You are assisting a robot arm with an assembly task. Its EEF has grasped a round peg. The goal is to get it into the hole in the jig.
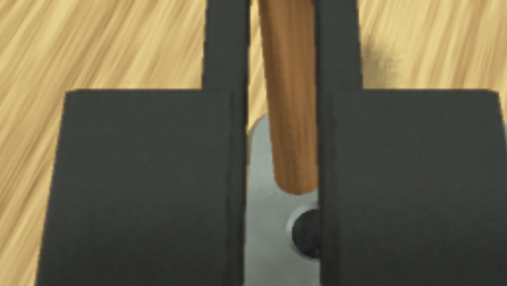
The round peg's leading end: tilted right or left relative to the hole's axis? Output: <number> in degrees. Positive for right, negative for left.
3.8
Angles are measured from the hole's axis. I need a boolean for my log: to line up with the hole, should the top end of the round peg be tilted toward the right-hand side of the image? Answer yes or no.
yes
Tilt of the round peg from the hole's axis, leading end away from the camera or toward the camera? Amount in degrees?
toward, 10.7°
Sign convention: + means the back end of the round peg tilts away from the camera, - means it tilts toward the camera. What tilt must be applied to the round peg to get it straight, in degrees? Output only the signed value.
-10.7
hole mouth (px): (318, 231)
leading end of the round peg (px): (298, 174)
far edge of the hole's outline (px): (319, 206)
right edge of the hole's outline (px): (345, 232)
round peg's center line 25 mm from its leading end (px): (288, 24)
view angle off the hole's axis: 26.0°
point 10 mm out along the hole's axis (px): (320, 195)
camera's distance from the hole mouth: 14.7 cm
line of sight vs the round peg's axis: 39.6°
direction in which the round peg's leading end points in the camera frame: [0.06, 0.80, 0.60]
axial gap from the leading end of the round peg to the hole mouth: 15.0 mm
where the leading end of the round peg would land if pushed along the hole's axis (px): (297, 230)
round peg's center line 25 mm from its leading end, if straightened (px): (301, 57)
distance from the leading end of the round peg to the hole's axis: 2.8 mm
